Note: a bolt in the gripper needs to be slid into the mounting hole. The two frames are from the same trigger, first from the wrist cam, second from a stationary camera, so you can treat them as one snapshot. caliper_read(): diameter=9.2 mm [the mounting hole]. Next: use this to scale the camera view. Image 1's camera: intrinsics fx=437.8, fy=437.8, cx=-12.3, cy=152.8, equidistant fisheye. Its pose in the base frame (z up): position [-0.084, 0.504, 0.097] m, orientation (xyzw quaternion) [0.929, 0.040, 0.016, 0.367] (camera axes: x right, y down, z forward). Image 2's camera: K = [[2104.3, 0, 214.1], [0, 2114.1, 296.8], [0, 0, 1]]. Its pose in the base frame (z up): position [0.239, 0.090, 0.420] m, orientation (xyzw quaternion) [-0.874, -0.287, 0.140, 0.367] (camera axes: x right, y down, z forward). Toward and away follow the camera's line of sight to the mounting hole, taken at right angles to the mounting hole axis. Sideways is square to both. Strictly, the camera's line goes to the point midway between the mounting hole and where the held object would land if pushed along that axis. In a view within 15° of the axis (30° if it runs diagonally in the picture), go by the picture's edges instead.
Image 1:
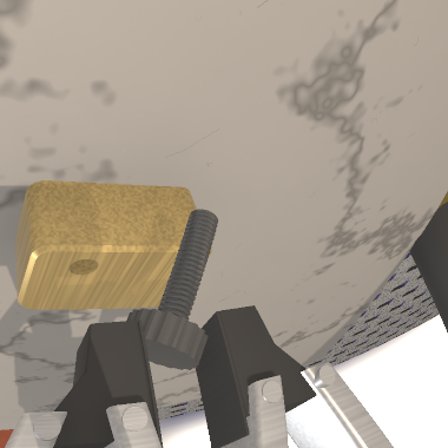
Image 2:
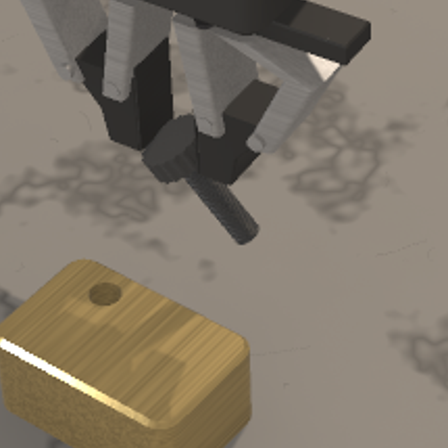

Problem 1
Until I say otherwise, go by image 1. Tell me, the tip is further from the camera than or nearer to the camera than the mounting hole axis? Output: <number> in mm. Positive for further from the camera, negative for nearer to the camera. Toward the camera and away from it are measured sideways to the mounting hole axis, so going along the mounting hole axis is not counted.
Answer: -19.8
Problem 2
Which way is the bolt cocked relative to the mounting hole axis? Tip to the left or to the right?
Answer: Right
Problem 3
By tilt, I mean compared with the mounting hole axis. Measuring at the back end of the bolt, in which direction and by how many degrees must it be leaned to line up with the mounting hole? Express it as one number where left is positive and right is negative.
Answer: -32°
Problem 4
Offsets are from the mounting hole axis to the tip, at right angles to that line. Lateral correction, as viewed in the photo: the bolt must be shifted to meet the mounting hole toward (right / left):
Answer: Left
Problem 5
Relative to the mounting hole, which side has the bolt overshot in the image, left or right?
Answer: Right
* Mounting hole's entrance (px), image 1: [83, 267]
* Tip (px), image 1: [204, 217]
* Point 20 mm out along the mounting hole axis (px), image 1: [92, 325]
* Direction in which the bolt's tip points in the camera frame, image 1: [0.48, -0.73, 0.48]
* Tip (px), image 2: [248, 234]
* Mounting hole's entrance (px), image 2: [105, 294]
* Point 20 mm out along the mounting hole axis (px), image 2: [99, 239]
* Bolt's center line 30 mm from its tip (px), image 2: [186, 158]
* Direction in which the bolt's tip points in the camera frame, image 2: [0.55, 0.65, 0.52]
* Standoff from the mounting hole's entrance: 7.6 mm
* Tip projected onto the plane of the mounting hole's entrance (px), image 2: [248, 255]
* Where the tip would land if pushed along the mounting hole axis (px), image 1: [195, 195]
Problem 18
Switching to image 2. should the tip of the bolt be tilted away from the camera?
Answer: yes
